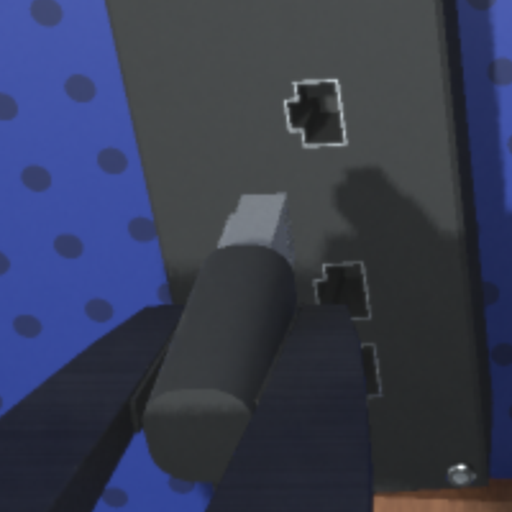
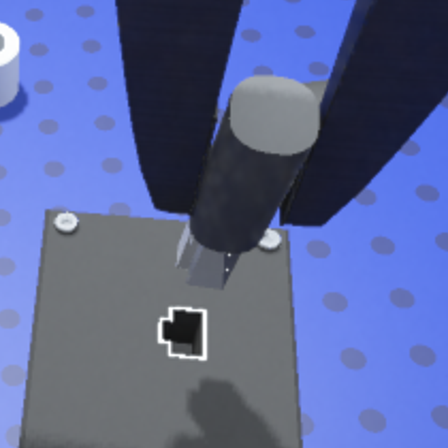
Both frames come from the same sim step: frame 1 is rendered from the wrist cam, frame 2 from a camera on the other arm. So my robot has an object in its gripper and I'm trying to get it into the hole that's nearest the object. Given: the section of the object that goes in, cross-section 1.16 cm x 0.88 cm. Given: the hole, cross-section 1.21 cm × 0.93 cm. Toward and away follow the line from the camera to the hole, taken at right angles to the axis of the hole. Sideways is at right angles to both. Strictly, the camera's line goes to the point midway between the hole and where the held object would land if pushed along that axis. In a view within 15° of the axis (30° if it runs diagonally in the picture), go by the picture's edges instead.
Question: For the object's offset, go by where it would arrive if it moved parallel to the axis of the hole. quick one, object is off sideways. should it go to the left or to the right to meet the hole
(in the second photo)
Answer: to the right
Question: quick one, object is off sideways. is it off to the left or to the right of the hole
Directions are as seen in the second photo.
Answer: to the left
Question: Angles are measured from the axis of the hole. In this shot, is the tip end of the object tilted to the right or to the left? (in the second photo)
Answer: It's tilted to the left.
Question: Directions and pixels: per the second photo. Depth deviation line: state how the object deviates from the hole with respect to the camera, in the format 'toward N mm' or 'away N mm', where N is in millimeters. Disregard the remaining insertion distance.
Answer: toward 5 mm
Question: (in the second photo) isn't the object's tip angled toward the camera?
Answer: no
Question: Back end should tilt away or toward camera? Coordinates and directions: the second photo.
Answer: away
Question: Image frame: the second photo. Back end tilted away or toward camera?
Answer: toward
